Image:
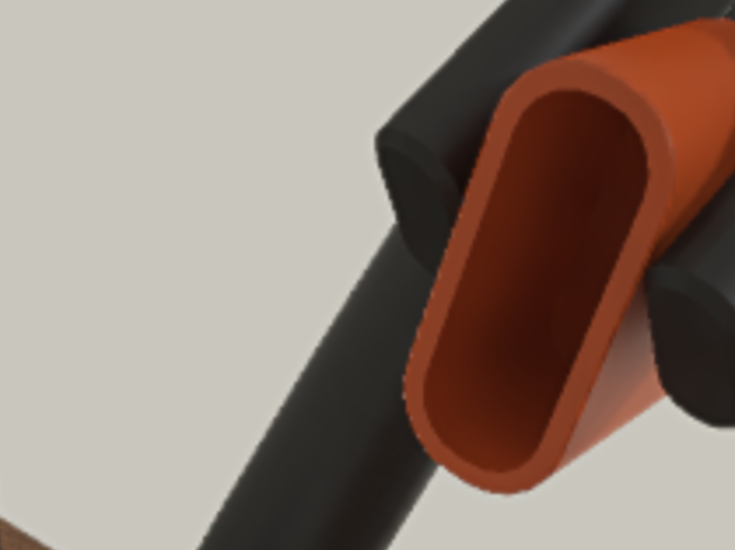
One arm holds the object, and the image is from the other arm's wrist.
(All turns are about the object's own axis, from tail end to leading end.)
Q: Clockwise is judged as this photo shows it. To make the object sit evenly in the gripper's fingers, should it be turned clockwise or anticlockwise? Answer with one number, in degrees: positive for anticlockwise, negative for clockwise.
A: 6

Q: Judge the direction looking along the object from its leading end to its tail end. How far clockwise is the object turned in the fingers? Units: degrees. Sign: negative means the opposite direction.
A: 6

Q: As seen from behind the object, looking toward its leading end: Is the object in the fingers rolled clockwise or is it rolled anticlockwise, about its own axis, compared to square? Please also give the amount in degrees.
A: 6 deg anticlockwise

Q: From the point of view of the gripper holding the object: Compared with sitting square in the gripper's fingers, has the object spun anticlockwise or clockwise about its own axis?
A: anticlockwise
